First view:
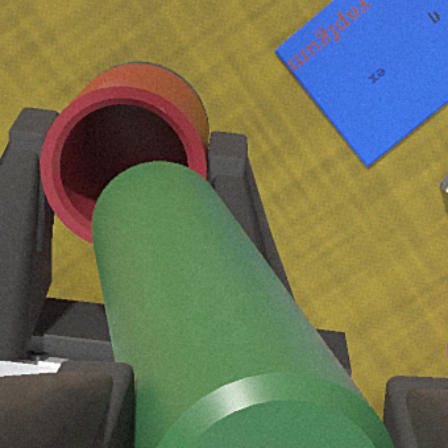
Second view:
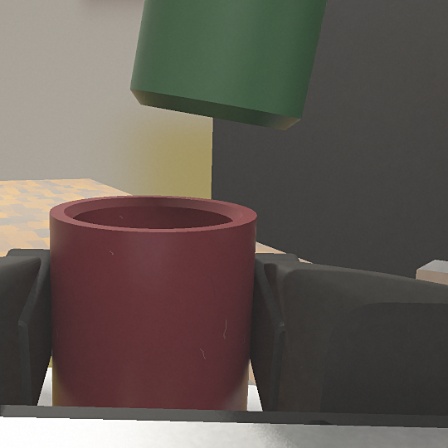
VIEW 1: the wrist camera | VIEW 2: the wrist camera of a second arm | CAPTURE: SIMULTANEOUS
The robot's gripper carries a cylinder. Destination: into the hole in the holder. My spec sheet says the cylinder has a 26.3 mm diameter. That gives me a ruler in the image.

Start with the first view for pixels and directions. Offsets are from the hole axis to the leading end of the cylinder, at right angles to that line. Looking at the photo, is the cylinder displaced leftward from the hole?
No
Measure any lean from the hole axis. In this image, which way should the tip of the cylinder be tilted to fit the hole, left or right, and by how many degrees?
Right, 9 degrees
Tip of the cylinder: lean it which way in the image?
Right
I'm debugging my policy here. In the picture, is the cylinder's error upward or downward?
Downward
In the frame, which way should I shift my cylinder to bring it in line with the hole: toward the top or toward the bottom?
top
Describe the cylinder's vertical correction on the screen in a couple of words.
Move it up
